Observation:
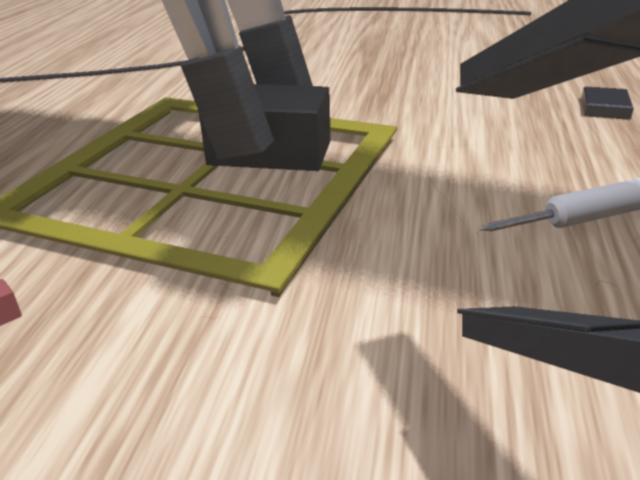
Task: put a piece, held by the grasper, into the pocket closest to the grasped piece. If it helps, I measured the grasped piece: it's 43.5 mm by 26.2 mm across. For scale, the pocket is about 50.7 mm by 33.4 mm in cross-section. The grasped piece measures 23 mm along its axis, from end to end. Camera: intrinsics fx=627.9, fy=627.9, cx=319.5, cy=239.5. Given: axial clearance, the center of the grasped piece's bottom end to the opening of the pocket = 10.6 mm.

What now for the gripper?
Roll the piece 12 deg clockwise, as seen from its back end. Then guide it straight in.
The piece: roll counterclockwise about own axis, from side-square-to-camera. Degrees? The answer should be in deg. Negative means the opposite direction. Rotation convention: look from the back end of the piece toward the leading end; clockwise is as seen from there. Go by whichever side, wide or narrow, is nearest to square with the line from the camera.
-16
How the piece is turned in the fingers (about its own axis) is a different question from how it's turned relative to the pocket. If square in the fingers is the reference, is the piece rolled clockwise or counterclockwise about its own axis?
counterclockwise
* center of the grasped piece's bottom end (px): [270, 153]
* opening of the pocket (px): [266, 177]
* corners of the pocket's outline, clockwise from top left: [189, 186], [230, 151], [340, 168], [308, 207]
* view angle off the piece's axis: 65 deg
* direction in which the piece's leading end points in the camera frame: [0.03, 0.84, 0.55]
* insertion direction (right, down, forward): [0.03, 0.84, 0.55]
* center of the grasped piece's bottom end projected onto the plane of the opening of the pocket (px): [272, 178]
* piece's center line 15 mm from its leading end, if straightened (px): [267, 117]
